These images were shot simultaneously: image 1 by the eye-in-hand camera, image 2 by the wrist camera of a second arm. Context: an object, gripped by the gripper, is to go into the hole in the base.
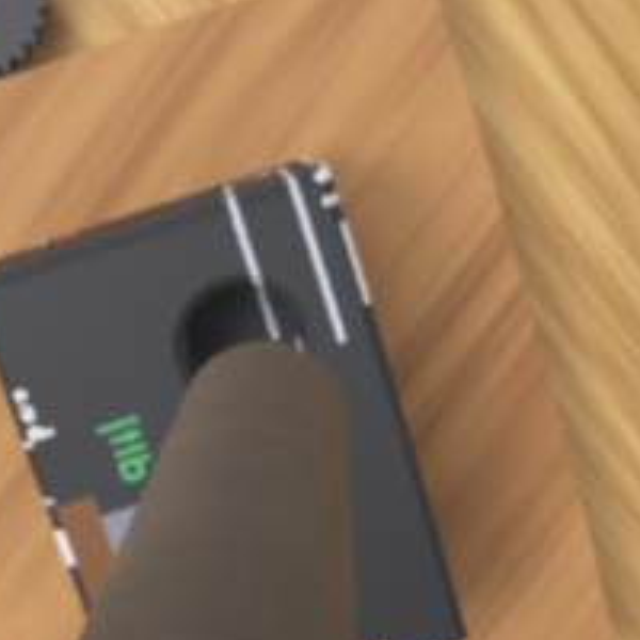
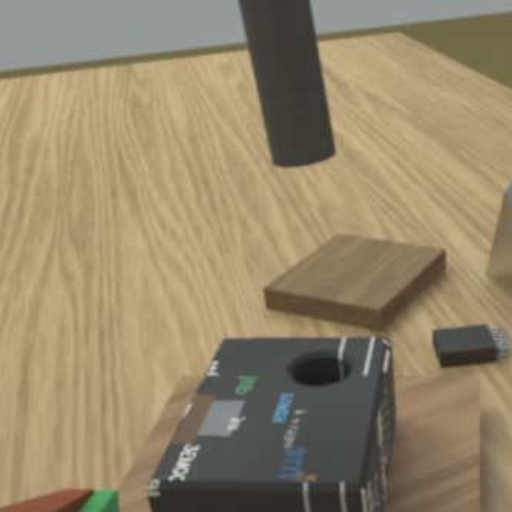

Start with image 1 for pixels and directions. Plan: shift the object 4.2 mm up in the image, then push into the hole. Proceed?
No. That move goes the wrong way. Tilt the object's rear end 5° right, pivoting on its tip. Move the object 4.2 mm down in the image. Then push it straight in.
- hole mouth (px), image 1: (244, 344)
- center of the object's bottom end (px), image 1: (264, 423)
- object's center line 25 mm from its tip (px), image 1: (253, 483)
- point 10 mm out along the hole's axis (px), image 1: (246, 356)
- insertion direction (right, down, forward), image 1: [0.02, -0.25, 0.97]
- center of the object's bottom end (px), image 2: (304, 157)
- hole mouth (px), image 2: (321, 367)
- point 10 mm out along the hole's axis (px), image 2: (318, 341)
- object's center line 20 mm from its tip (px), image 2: (290, 88)
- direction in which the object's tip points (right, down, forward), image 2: [0.15, 0.87, 0.48]
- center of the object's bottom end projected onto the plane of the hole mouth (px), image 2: (326, 361)
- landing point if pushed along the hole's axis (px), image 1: (243, 319)
